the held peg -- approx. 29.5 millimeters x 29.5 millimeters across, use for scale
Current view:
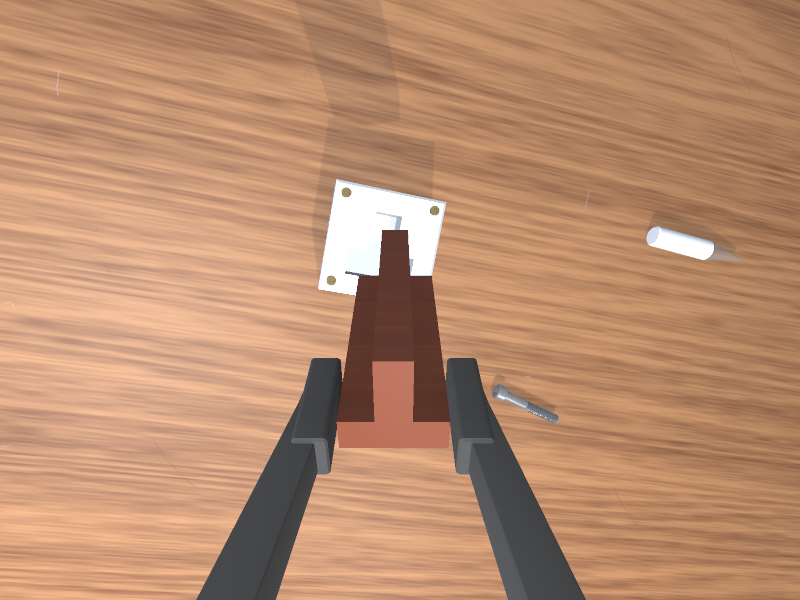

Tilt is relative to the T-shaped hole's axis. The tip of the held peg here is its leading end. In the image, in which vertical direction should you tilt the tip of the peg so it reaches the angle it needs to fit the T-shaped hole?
Down
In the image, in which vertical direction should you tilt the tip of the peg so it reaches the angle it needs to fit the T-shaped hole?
Down
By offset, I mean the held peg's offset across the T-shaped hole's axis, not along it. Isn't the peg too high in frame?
No
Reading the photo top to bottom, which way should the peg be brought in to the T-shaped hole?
Toward the top
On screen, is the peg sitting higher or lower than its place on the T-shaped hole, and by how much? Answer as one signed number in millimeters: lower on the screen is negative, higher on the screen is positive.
-5.4 mm
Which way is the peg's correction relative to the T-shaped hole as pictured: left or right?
Right
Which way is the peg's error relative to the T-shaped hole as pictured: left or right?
Left
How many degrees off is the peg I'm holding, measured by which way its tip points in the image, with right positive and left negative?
8°
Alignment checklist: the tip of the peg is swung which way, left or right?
right
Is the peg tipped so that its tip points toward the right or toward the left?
Its tip points toward the right.
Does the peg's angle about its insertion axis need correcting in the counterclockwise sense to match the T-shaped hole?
No.
